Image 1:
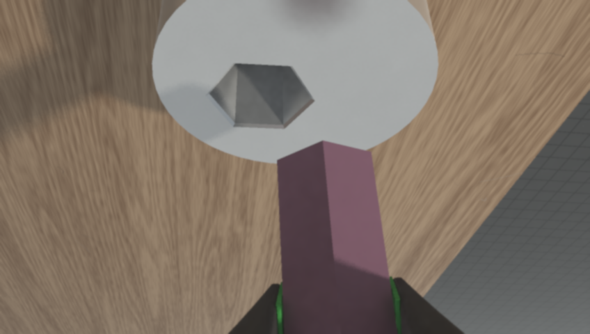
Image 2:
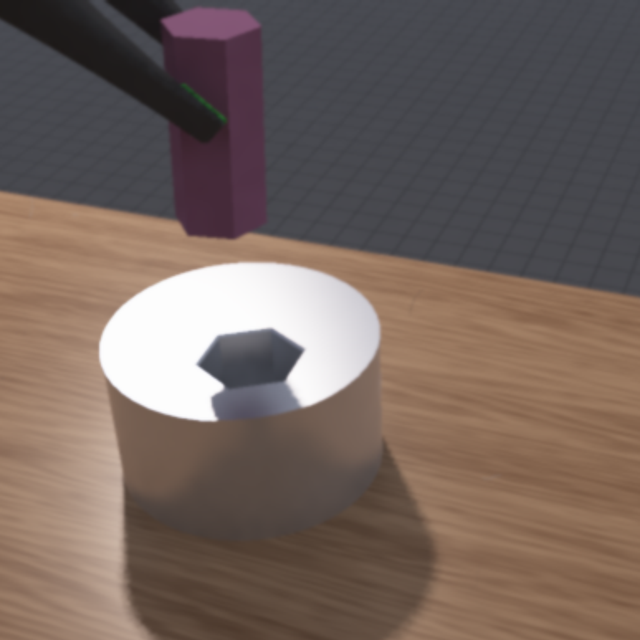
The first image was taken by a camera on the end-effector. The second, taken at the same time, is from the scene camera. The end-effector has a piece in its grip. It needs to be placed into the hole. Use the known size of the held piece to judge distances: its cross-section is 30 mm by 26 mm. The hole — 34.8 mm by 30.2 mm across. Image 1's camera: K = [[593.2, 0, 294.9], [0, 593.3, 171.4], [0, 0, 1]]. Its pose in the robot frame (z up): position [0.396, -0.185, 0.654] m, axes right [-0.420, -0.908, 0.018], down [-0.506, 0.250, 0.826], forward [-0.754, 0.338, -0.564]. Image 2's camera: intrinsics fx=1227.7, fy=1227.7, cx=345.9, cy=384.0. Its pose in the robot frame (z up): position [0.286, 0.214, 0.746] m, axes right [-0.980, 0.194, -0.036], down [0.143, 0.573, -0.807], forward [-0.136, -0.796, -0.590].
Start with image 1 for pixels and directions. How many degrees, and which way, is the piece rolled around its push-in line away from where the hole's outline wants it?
20° clockwise.

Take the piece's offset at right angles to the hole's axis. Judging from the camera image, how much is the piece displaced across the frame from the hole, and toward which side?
19.5 mm toward the right

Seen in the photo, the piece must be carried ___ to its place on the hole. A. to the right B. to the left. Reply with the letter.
B

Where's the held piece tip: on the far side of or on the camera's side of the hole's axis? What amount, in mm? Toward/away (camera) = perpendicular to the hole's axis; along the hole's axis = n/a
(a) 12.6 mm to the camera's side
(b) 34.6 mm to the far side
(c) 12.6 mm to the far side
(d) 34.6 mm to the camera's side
a

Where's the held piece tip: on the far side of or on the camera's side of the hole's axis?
Camera's side

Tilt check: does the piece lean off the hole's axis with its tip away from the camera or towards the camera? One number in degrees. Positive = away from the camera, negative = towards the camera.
-2

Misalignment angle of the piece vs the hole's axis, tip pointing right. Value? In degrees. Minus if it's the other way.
-2

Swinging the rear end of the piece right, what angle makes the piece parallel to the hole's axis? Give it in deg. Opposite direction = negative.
-2
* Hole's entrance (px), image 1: (260, 98)
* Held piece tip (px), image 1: (324, 170)
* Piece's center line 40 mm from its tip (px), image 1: (337, 305)
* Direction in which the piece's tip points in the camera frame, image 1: [-0.05, -0.85, 0.53]
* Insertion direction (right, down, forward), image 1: [-0.02, -0.83, 0.56]
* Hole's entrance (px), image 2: (250, 356)
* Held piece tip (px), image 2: (220, 219)
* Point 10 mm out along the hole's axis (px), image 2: (248, 331)
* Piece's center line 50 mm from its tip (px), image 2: (213, 67)
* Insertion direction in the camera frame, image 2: [0.04, 0.81, 0.59]
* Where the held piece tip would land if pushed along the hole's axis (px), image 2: (231, 320)
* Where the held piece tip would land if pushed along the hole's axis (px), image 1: (319, 71)

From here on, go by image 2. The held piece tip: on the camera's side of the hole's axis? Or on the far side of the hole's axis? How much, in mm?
Far side, 22.7 mm

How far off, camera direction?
22.7 mm too far from the camera.

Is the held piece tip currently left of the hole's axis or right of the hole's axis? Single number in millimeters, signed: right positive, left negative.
-4.9

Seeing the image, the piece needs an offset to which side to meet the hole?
The right
